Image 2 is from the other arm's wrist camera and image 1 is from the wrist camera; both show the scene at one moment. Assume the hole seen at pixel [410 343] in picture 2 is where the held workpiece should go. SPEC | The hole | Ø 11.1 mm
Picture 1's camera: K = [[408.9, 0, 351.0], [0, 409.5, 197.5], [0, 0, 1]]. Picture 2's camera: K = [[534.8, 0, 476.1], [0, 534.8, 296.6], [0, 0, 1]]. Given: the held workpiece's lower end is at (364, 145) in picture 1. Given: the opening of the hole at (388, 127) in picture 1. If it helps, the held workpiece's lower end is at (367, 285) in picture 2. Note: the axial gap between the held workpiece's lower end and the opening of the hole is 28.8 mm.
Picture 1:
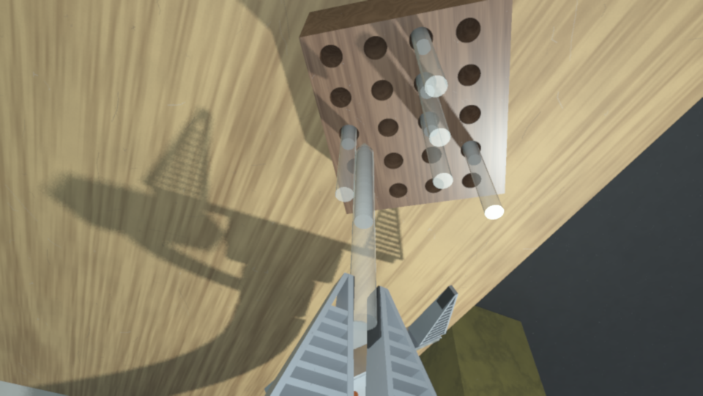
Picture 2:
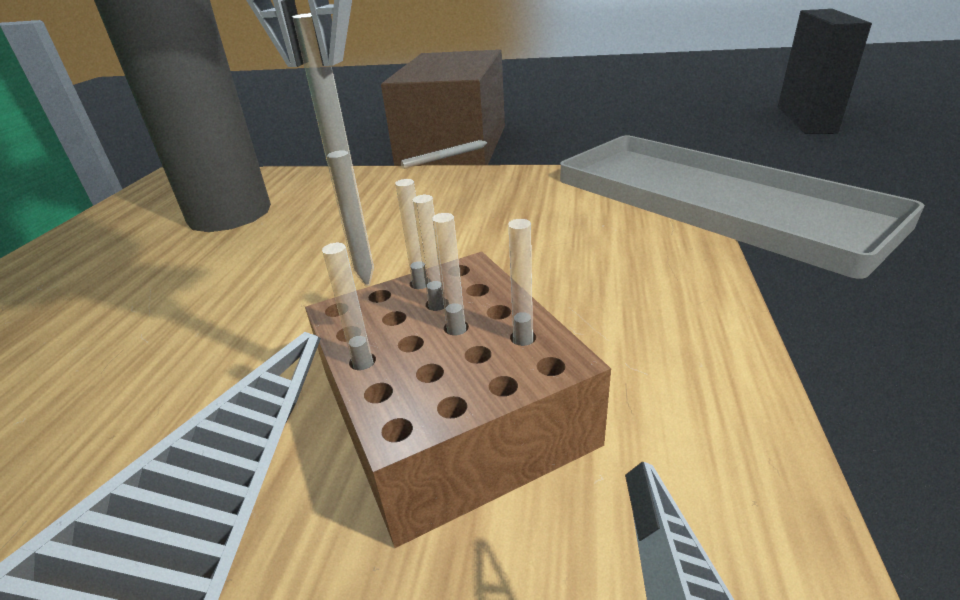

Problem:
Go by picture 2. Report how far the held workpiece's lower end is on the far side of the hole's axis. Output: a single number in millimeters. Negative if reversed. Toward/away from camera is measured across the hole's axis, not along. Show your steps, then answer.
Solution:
Picture 2: tip at (367, 285), hole at (410, 343)
Picture 1: tip at (364, 145), hole at (388, 127)
Let g be the gap along the axis, d the offset away from picture 2's camera, and s the offset to the right in picture 2
s ≈ -12.6 mm
In picture 2 it looks 26.2 mm out along the axis: 0.79 g + 0.62 d + 0.02 s = 26.2
In picture 1 it looks 6.8 mm out along the axis: 0.48 g - 0.87 d + 0.13 s = 6.8
Solving: g = 28.7 mm, d = 6.1 mm
Answer: 6.1
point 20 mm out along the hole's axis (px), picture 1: (389, 147)
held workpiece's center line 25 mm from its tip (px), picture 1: (364, 176)
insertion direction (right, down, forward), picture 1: [0.03, -0.62, 0.78]
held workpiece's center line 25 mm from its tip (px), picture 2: (354, 228)
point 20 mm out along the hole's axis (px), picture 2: (403, 305)
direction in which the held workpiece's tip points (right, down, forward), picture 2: [0.07, 0.82, 0.56]
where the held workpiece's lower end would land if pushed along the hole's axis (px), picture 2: (379, 341)
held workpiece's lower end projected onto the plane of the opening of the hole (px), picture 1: (364, 116)
